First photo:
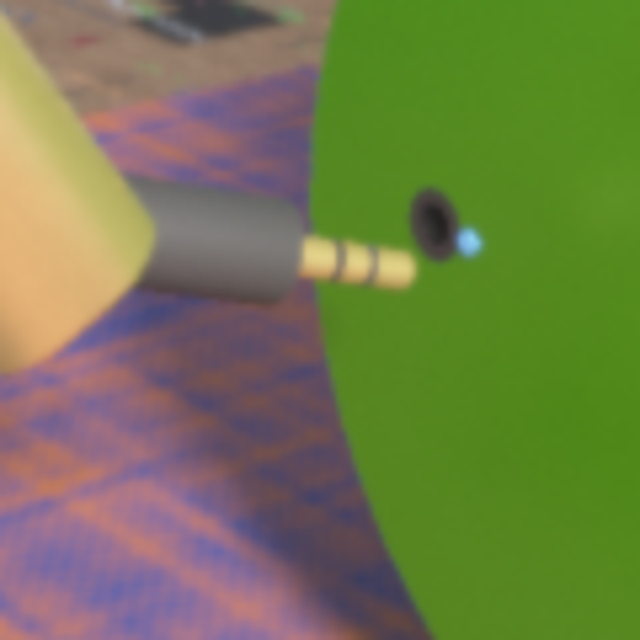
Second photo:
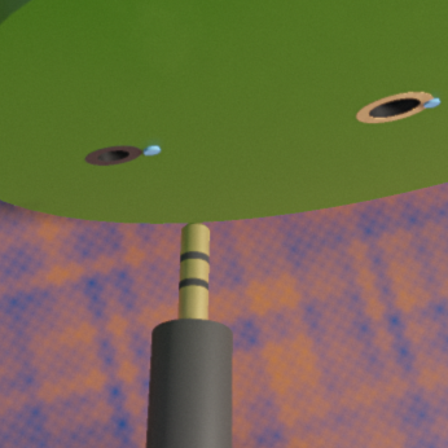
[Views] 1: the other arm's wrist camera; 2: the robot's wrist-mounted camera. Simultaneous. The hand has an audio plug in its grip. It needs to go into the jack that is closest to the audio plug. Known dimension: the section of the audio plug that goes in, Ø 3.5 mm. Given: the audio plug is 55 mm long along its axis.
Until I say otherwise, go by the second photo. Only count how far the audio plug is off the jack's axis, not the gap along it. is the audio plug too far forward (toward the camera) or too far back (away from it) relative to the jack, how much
too far forward, 1.2 mm
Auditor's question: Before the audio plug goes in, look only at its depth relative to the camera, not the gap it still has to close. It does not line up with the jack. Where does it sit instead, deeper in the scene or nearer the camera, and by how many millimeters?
Nearer the camera, 1.2 mm
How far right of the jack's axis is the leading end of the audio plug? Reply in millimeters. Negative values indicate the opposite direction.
8.6
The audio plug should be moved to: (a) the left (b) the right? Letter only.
a
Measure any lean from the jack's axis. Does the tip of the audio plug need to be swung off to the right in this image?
No.
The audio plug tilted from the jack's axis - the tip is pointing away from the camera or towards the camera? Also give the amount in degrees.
Away, 15.6°
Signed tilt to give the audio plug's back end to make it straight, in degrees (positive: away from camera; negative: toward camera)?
+15.6°
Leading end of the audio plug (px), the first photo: [406, 271]
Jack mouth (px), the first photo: [434, 225]
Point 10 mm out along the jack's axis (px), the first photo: [353, 246]
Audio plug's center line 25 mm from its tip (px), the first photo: [163, 236]
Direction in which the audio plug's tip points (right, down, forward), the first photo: [0.79, 0.17, 0.59]
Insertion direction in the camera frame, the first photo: [0.73, -0.15, 0.66]
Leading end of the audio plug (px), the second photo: [195, 227]
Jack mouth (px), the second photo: [113, 155]
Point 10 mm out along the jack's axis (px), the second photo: [125, 231]
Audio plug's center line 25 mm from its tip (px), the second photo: [189, 428]
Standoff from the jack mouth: 11.2 mm
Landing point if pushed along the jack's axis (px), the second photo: [180, 142]
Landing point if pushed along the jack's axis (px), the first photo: [497, 246]
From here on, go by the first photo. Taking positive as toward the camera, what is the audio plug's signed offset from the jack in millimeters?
+7.9 mm
